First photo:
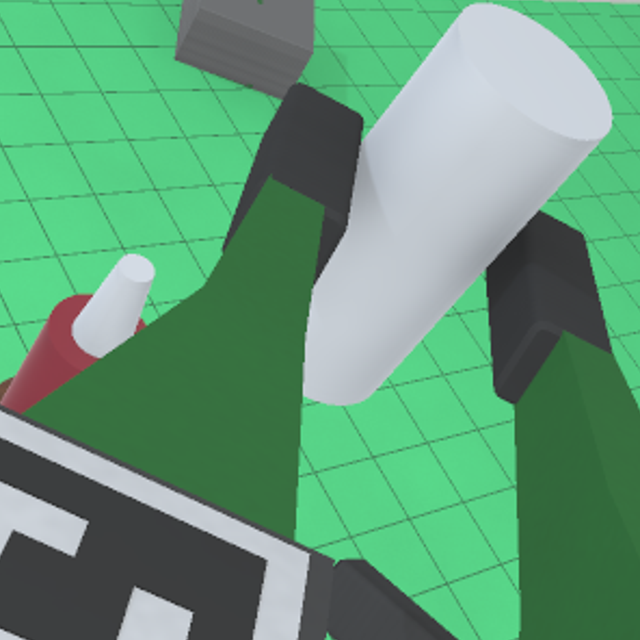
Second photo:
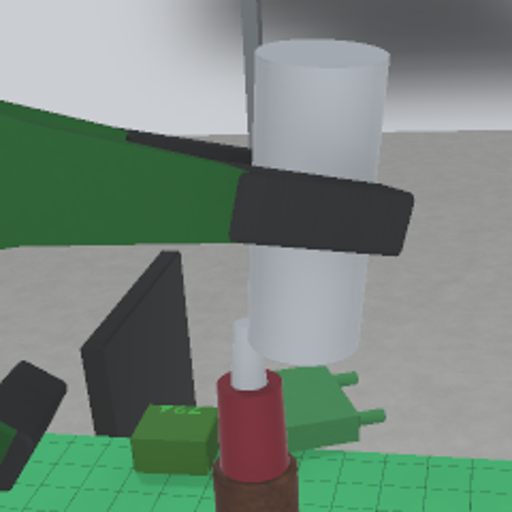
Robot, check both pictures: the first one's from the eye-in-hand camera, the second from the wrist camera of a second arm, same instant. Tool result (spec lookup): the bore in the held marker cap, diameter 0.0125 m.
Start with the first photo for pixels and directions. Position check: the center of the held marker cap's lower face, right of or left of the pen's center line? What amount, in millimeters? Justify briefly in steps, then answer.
Leading end at (311, 339), pen at (137, 268)
Gap along the axis ≈ 3.5 mm
Pushed straight on, it lands at (297, 361)
Its miss has a component of 185.3 px right
Scale that way ≈ 10.33 px/mm
Offset = 185.3 / 10.33 = 17.9 mm
Answer: 17.9 mm right

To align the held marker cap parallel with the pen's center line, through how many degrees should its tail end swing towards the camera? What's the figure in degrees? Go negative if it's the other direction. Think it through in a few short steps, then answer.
If it were straight, the held marker cap would be seen about 47° from end-on
It's seen about 51° from end-on
Its tail end leans 51 - 47 = 4° farther from the camera, so its leading end points closer to the camera
Answer: 4

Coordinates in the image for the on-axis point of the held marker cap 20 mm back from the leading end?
(424, 205)

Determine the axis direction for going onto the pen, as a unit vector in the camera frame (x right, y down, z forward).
[-0.48, 0.66, 0.58]

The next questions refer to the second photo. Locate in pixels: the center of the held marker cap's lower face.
(302, 340)

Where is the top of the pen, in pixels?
(245, 322)

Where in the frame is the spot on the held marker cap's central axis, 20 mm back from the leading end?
(312, 200)

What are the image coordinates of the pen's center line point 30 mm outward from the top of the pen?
(232, 121)

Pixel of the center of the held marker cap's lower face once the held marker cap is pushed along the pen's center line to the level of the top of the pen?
(303, 363)

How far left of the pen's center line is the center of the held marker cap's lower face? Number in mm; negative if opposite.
-8.5

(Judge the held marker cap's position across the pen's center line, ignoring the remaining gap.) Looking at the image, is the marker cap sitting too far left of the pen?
No
